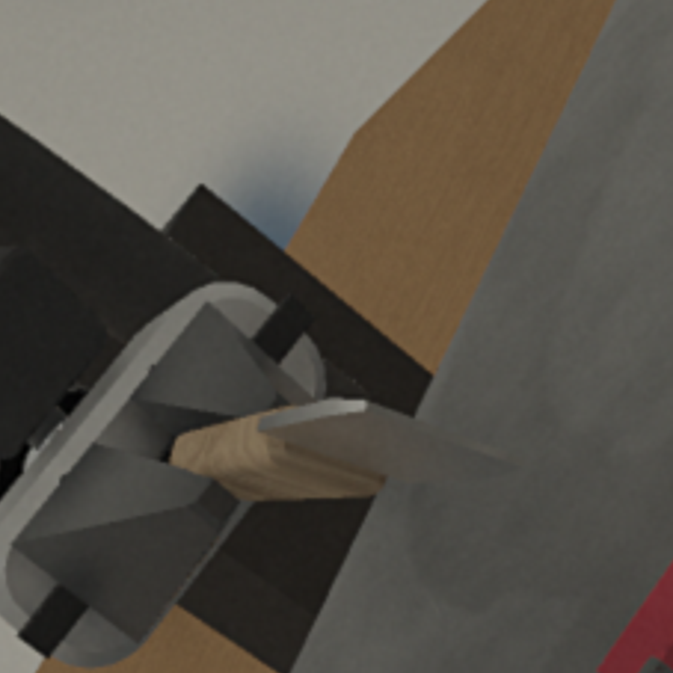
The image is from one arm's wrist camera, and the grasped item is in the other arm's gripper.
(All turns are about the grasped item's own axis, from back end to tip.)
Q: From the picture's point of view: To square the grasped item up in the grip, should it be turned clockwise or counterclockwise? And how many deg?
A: 23° clockwise
